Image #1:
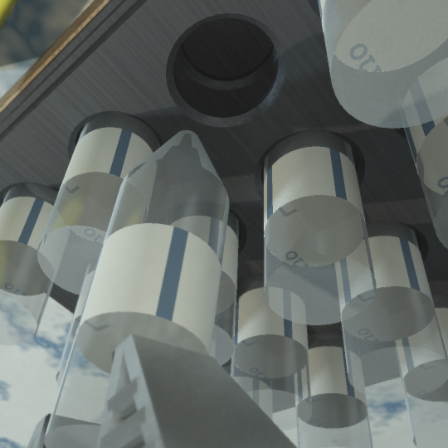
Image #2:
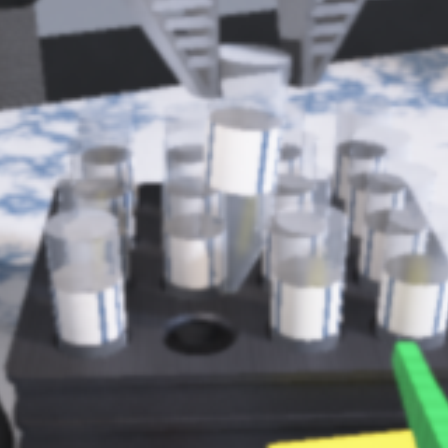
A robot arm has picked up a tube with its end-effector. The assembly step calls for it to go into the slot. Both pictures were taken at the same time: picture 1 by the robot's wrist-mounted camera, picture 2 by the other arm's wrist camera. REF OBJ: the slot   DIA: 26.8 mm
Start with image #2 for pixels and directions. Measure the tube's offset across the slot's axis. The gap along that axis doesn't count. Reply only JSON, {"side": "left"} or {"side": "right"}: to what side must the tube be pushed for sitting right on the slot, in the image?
{"side": "left"}

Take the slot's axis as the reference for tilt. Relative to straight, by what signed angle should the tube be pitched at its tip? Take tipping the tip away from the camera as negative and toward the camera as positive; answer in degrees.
-1.8°

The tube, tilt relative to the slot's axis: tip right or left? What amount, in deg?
Left, 4.9 deg

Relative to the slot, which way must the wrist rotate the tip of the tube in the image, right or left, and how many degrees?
Right, 4.9 degrees

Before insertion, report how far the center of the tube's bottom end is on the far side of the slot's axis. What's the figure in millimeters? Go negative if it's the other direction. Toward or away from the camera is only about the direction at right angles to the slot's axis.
1.2

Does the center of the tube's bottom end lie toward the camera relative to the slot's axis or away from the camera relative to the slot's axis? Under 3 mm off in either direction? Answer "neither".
neither
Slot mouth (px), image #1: [224, 74]
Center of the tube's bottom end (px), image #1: [186, 140]
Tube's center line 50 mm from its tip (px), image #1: [152, 298]
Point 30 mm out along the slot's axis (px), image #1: [218, 139]
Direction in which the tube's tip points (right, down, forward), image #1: [0.21, -0.79, 0.58]
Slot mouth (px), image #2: [198, 333]
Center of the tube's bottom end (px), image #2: [228, 289]
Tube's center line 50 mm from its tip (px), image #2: [241, 156]
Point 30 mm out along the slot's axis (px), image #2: [197, 262]
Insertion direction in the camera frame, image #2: [0.02, 0.83, 0.56]
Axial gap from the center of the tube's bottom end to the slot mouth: 18.4 mm
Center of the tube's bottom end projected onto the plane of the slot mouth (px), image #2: [228, 331]
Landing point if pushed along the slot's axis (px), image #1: [192, 102]
